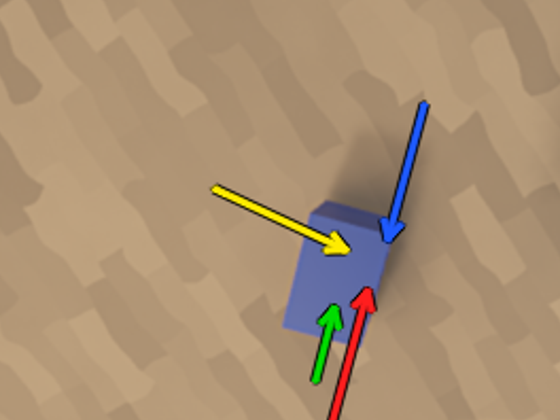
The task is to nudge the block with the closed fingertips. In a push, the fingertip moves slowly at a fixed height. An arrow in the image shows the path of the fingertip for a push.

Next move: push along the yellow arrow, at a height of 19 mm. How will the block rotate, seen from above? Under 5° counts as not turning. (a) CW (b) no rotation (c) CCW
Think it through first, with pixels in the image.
The push goes from (215, 189) to (345, 249).
In the image, it goes mostly right.
The center of mass is at (342, 270). Projected to the push's height, it's at (339, 276).
The push's line passes above the center of mass.
Pushing right, above the center of mass, turns it clockwise.
Answer: a
